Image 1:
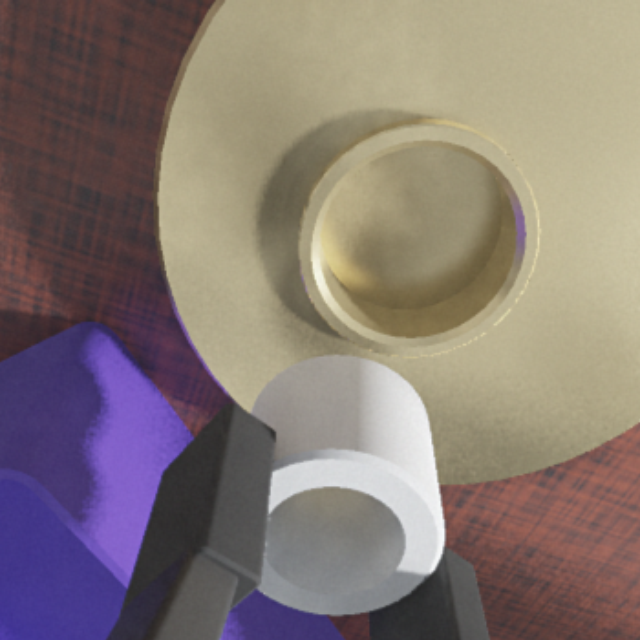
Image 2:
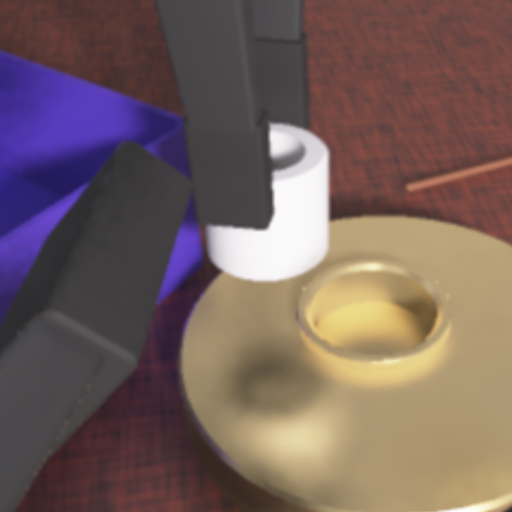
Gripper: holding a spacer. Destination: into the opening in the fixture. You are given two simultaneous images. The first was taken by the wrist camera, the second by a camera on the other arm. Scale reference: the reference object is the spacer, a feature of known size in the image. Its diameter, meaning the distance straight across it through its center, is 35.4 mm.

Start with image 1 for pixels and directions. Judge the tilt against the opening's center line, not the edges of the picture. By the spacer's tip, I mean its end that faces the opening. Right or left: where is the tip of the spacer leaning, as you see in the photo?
right
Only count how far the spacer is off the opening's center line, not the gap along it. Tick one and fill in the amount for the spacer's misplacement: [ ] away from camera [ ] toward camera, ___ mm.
Away from camera, 25 mm
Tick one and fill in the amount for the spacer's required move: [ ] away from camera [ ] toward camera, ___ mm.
Toward camera, 25 mm
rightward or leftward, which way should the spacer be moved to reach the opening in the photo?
rightward
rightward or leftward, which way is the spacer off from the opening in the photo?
leftward
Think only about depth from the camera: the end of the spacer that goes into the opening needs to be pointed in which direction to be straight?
Toward the camera
